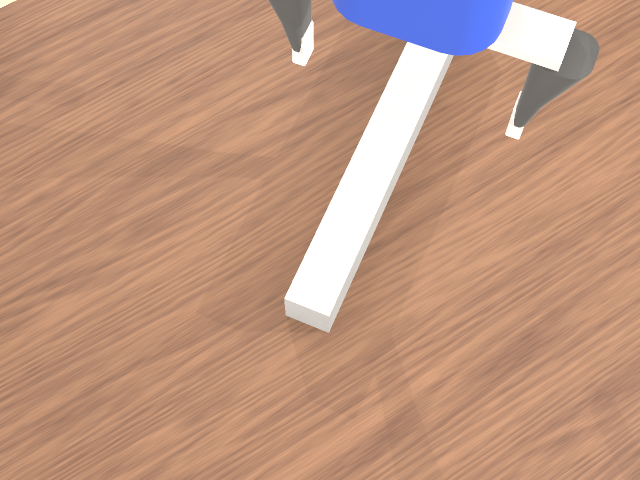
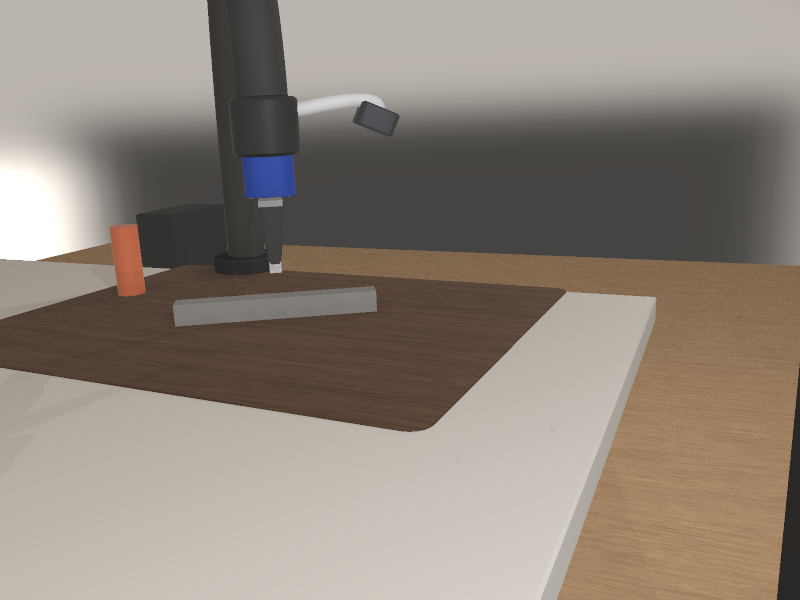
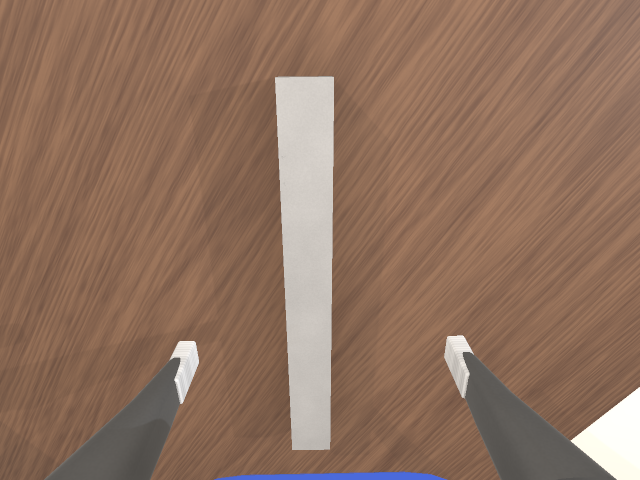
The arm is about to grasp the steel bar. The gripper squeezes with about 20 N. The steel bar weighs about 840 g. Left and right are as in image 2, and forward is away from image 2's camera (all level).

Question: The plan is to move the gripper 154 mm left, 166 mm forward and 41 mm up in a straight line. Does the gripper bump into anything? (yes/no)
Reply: no
